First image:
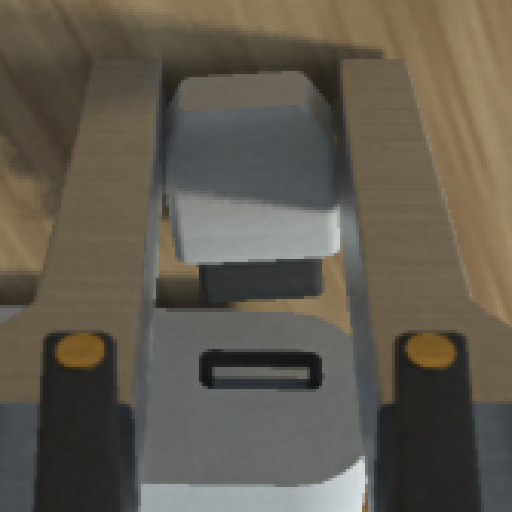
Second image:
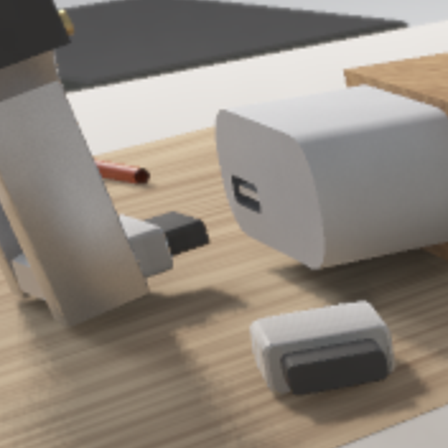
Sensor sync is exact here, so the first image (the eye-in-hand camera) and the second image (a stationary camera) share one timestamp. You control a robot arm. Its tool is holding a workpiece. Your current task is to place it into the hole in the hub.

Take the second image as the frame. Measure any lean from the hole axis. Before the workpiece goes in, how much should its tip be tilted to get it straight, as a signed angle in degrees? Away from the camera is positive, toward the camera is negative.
-5°
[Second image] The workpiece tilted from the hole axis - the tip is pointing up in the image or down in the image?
up
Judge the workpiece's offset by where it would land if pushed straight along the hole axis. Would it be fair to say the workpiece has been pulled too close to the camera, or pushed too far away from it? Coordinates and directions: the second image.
pushed
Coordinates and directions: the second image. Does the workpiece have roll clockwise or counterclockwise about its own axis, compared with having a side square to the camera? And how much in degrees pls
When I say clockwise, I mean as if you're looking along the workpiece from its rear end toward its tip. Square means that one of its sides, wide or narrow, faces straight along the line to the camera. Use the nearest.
clockwise, 15 degrees
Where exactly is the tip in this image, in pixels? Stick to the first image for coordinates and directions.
(262, 286)
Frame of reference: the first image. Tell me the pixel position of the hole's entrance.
(260, 369)
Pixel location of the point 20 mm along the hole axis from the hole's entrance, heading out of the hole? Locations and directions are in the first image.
(266, 278)
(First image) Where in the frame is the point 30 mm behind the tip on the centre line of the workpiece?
(245, 117)
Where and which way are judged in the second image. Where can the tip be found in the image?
(191, 227)
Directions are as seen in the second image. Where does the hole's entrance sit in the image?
(246, 194)
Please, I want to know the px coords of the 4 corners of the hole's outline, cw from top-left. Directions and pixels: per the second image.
(230, 173), (256, 185), (262, 215), (235, 202)
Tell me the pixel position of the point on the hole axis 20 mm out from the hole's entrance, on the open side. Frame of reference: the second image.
(149, 212)
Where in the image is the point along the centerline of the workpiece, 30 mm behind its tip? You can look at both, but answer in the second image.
(50, 274)
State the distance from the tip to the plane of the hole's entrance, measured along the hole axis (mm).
12.3 mm
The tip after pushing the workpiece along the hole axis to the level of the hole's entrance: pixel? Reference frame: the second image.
(250, 215)
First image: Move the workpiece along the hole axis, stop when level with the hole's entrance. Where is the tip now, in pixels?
(259, 341)
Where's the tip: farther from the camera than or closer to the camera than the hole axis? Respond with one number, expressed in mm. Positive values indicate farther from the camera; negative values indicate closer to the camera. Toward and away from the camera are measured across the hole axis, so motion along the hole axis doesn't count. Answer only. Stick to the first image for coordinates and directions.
4.6
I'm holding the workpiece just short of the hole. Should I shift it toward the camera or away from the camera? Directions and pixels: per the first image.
I should shift it toward the camera.
